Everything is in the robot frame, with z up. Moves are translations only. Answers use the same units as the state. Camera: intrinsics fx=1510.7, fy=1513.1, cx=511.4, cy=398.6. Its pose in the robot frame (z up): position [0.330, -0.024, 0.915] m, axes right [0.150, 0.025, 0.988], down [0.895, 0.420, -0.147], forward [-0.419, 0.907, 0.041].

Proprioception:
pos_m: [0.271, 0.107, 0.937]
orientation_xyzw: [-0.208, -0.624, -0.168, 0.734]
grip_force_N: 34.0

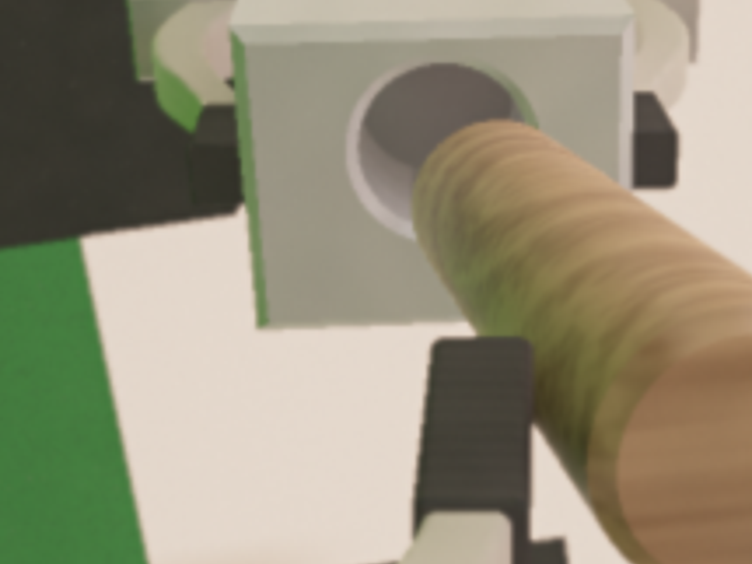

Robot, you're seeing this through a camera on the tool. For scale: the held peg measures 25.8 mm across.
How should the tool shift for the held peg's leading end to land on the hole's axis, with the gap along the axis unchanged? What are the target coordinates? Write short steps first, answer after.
Now at [0.271, 0.107, 0.937]
Move by [0.000, 0.000, -0.006]
x: 0.271 + 0.000 = 0.271
y: 0.107 + 0.000 = 0.107
z: 0.937 - 0.006 = 0.931
So: [0.271, 0.107, 0.931]
